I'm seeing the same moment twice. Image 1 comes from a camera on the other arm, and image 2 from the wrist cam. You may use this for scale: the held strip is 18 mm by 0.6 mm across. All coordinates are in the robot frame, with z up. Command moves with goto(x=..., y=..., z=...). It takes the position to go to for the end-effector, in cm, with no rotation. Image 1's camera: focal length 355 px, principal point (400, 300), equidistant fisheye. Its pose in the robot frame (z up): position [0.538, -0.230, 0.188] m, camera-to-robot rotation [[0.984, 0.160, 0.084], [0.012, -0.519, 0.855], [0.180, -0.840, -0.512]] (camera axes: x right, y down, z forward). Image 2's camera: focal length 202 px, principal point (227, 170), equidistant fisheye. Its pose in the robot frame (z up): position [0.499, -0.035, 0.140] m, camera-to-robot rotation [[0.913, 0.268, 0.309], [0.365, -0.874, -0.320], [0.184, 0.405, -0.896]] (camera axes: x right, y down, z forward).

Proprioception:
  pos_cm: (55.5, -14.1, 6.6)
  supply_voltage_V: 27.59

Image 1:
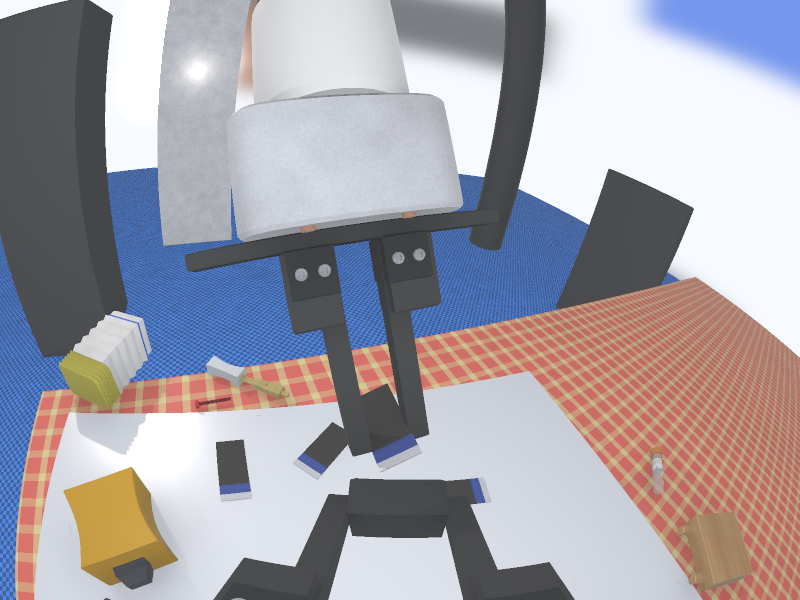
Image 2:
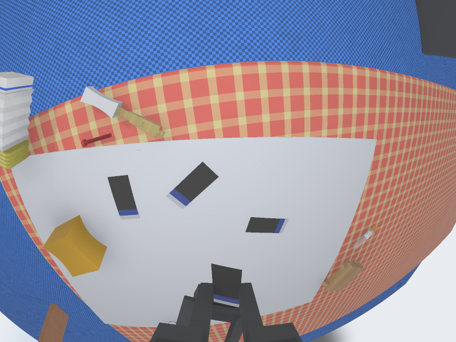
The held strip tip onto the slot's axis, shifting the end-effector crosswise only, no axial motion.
goto(x=55.7, y=-14.1, z=6.2)
